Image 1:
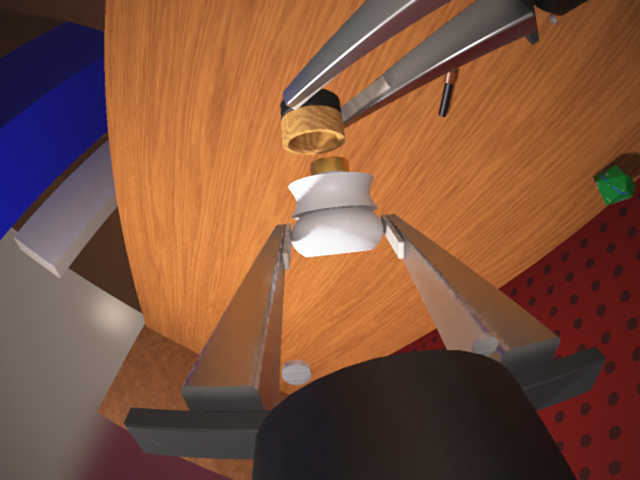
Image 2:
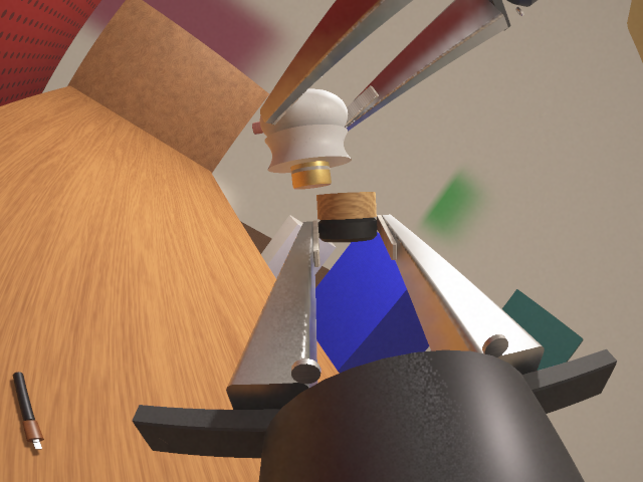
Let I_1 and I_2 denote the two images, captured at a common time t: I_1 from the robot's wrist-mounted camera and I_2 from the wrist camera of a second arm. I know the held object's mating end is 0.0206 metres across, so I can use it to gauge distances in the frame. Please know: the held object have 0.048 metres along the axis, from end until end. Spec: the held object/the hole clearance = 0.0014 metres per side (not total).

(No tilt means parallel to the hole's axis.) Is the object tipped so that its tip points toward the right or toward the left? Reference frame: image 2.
Its tip points toward the right.
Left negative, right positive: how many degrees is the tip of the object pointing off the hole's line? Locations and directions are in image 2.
4°
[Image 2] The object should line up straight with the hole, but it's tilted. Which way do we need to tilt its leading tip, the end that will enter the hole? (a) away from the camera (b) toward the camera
a
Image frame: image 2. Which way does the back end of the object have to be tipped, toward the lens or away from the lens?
Toward the lens
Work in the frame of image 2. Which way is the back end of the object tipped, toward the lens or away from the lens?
Away from the lens
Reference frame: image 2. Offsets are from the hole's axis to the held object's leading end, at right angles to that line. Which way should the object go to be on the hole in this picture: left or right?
right
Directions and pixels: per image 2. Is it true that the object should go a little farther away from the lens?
No
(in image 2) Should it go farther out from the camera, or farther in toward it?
Farther in toward the camera, 3.6 mm.
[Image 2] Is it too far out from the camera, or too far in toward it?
Too far out from the camera, 3.6 mm.
